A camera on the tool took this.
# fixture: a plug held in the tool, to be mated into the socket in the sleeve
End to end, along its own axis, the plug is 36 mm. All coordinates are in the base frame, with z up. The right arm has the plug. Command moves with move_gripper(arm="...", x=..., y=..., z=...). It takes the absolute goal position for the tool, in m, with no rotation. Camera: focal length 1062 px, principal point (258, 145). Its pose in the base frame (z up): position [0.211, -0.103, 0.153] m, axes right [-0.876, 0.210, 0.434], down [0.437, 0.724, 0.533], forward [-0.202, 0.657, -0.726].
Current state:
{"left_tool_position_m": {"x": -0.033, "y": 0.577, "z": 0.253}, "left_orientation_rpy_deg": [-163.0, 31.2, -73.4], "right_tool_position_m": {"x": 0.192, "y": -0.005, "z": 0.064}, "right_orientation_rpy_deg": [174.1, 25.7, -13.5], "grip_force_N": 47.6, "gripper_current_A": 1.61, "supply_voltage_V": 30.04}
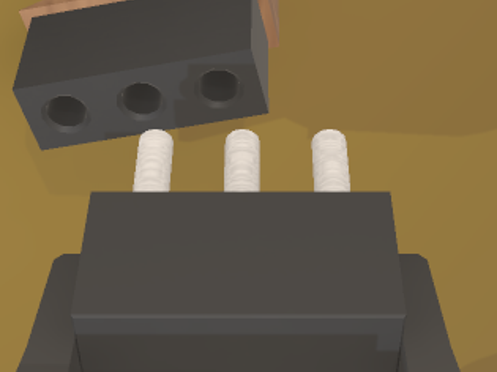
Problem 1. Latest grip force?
47.6 N

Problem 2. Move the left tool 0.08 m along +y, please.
move_gripper(arm="left", x=-0.033, y=0.657, z=0.253)

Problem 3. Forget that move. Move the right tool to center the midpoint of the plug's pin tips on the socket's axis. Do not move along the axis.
move_gripper(arm="right", x=0.206, y=-0.004, z=0.057)
